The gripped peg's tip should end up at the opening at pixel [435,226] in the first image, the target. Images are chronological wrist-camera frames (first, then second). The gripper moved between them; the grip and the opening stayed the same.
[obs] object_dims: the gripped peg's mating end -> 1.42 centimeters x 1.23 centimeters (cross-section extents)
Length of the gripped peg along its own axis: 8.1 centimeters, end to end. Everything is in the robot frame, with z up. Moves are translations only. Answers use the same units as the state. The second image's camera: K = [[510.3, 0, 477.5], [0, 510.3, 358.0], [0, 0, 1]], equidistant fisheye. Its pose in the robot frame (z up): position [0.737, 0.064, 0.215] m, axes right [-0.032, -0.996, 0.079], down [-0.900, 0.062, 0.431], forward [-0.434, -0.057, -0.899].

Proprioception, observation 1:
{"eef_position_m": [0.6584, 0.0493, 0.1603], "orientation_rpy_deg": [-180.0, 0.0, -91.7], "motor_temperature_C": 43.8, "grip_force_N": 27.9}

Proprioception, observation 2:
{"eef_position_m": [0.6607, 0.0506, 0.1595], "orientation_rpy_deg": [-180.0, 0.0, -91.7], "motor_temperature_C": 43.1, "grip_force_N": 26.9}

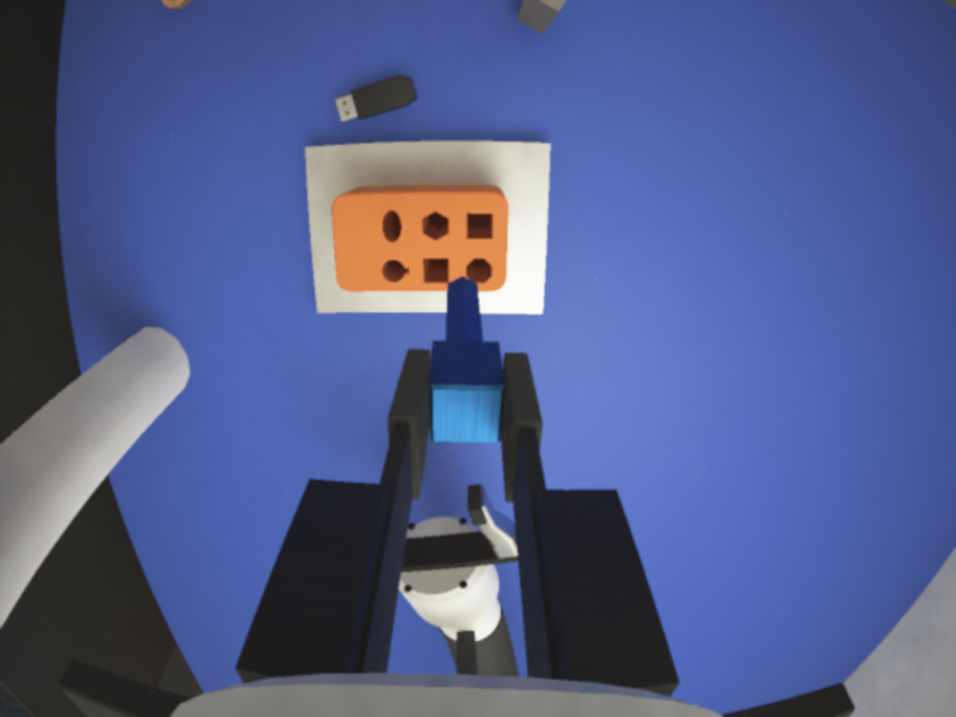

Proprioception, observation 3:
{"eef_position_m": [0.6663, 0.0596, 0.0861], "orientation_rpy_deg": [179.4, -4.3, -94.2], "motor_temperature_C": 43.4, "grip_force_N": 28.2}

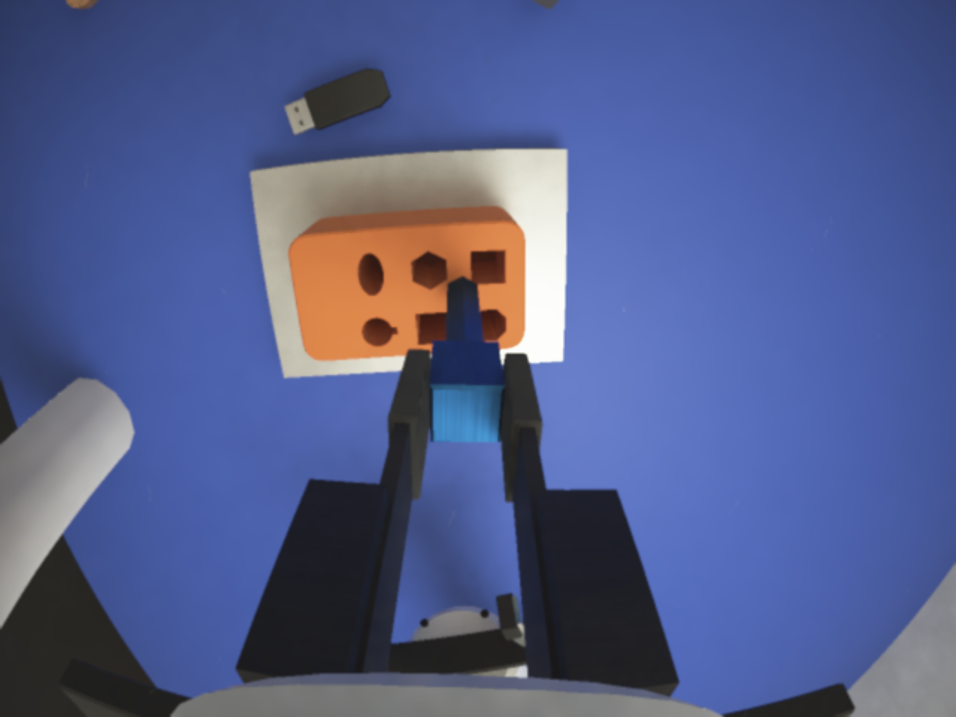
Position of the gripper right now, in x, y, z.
[0.6663, 0.0596, 0.0861]
